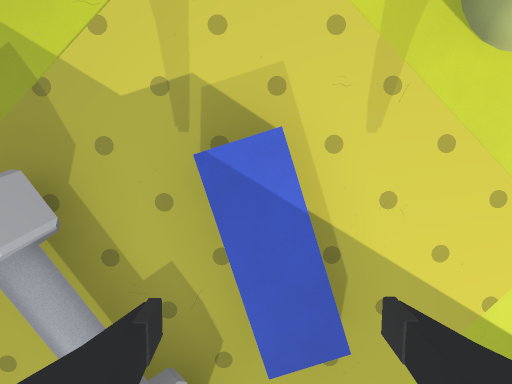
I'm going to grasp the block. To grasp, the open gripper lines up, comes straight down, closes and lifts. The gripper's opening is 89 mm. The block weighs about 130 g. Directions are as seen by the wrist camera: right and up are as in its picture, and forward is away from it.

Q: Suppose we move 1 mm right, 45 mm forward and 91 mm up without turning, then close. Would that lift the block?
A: No.

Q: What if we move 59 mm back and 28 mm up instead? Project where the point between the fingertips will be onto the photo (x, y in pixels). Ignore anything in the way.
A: [284, 283]

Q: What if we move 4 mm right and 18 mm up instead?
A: [281, 271]
